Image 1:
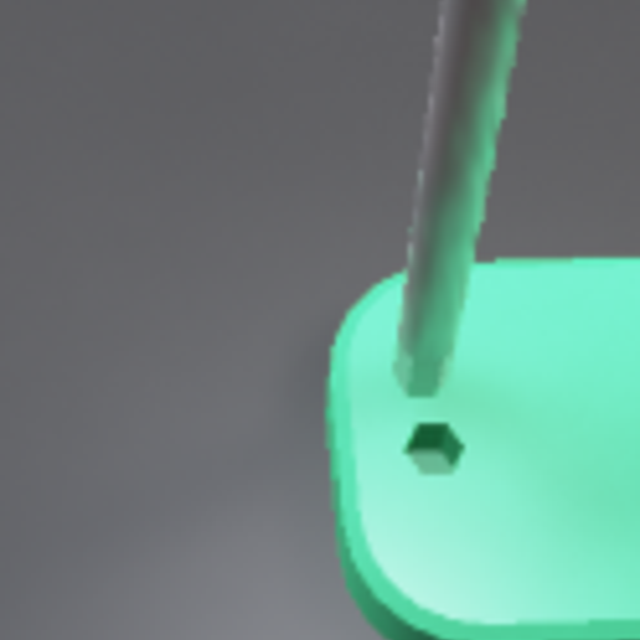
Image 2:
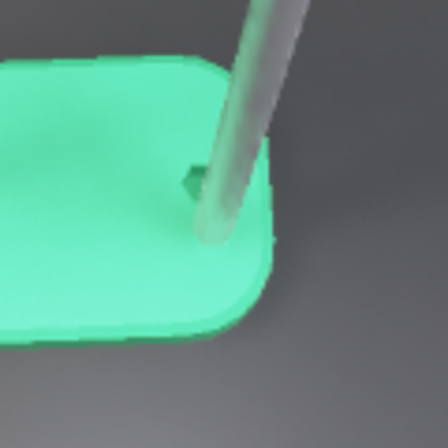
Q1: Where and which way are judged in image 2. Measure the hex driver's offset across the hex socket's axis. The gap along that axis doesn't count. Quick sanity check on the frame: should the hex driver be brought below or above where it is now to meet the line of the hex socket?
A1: Above
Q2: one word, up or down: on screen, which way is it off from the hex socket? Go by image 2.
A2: down
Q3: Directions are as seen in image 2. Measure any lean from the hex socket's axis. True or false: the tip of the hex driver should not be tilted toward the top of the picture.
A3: False
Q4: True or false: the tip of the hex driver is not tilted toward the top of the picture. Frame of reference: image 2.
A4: True
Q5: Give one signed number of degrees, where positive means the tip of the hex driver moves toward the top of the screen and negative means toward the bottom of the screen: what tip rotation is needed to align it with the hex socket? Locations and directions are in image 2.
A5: 7
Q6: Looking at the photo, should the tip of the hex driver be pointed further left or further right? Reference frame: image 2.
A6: It should be pointed further right.
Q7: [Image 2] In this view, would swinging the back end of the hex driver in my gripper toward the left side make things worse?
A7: No
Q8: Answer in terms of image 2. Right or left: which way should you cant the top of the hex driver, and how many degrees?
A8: Left, 3 degrees
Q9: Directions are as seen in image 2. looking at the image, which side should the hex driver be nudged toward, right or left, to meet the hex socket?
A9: left
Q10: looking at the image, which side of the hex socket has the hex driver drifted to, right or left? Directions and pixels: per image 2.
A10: right
